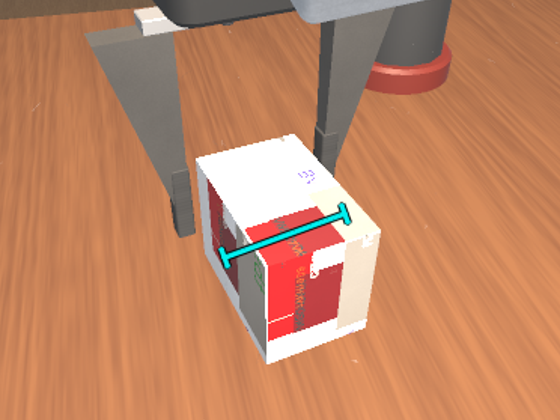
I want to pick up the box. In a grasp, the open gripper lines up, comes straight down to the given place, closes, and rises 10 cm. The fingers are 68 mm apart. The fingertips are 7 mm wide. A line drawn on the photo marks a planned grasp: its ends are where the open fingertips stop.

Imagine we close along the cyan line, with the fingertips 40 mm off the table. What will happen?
It's held firmly, and lifts cleanly.
